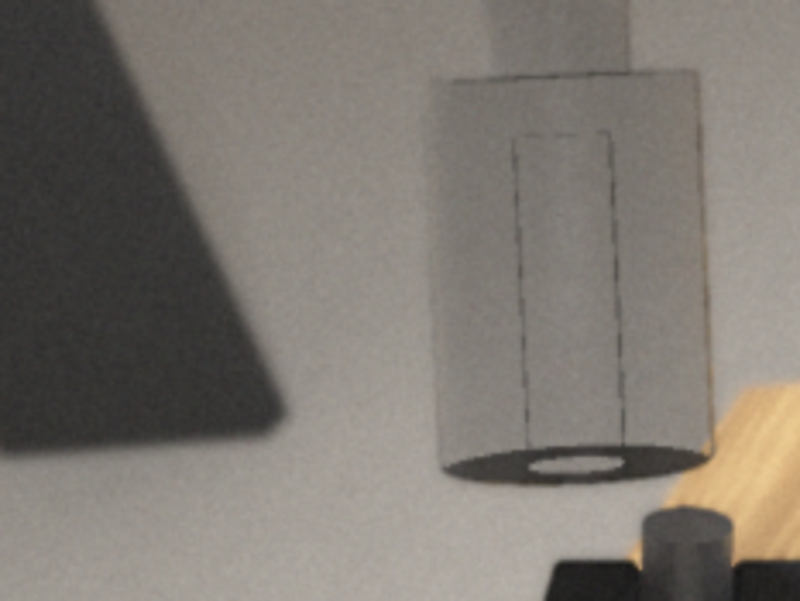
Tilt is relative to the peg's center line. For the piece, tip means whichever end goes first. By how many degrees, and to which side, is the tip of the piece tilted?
3° to the right
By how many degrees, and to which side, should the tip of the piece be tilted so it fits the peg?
3° to the left
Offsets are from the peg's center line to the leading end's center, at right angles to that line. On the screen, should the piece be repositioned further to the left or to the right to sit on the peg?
It should be repositioned further to the right.
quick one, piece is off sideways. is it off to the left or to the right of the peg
to the left
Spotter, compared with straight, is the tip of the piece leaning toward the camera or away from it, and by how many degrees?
Toward the camera, 13°
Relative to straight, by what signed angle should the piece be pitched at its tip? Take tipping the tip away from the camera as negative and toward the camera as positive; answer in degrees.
-13°
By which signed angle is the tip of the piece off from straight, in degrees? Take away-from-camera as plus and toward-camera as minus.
-13°
